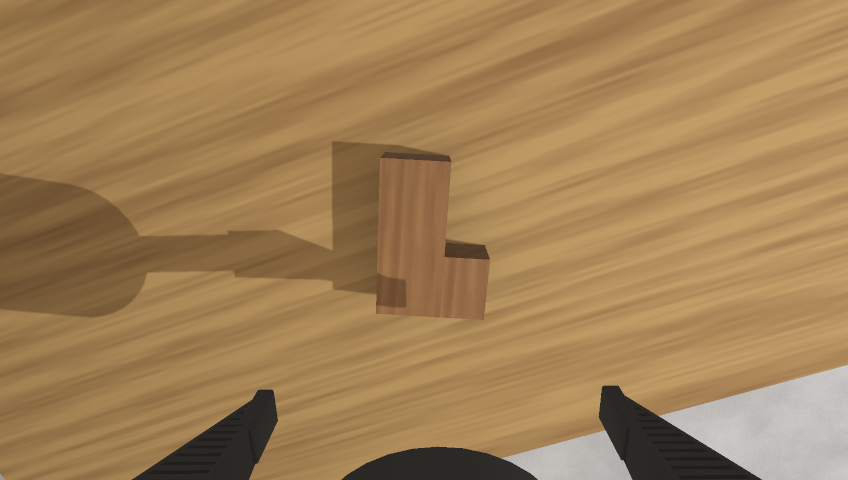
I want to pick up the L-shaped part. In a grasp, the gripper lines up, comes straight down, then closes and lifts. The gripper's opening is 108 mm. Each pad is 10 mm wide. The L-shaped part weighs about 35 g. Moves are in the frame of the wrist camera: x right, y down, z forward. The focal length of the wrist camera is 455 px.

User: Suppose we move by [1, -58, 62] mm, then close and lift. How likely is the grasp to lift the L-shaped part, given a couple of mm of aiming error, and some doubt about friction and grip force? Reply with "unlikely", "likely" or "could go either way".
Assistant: likely

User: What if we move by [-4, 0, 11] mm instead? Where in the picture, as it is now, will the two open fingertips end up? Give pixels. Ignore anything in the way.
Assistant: [275, 394] and [577, 390]

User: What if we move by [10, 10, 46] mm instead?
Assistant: [333, 389] and [581, 386]

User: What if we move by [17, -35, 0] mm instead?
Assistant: [327, 300] and [651, 294]

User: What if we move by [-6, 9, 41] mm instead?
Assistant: [294, 390] and [548, 387]
